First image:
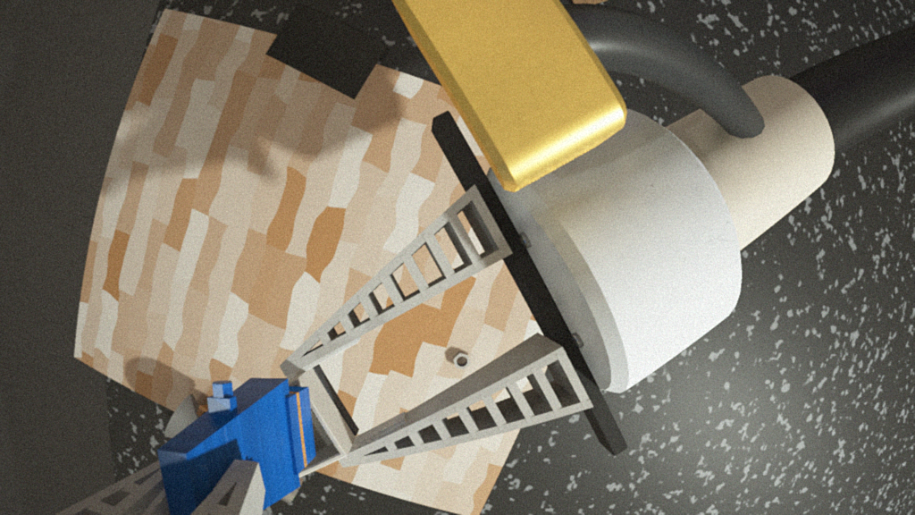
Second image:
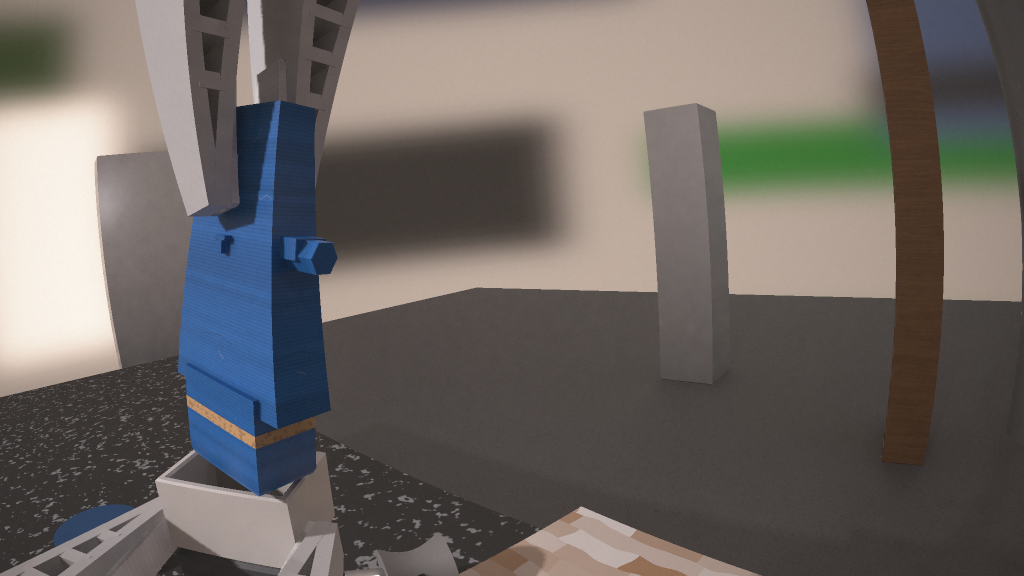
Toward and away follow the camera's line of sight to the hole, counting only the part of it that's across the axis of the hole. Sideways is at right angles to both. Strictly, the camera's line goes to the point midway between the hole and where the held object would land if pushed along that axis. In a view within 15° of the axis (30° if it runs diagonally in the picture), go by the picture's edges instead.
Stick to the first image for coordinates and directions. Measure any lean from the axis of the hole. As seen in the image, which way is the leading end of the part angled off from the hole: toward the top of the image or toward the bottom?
bottom
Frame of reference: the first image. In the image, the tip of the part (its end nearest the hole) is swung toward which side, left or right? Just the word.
right
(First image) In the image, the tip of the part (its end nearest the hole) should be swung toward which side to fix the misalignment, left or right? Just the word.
left
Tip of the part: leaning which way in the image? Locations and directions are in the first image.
Right
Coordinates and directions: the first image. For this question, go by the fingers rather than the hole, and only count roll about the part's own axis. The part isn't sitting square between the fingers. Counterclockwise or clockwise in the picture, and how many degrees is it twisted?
Counterclockwise, 4°
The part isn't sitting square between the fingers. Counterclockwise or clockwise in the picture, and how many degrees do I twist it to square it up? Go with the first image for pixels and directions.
Clockwise, 4°
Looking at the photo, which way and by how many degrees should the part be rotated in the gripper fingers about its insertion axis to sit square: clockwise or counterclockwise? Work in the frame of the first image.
clockwise, 4°
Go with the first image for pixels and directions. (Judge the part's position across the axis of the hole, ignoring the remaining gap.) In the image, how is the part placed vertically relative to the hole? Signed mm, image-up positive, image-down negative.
+4.4 mm
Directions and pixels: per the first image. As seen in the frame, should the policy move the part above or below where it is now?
Below
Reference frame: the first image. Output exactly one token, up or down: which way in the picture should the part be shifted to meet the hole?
down
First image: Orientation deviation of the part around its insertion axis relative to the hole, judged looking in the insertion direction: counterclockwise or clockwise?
clockwise
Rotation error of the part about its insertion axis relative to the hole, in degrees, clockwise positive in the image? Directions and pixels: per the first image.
+26
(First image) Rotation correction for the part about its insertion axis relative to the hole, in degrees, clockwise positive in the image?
-26
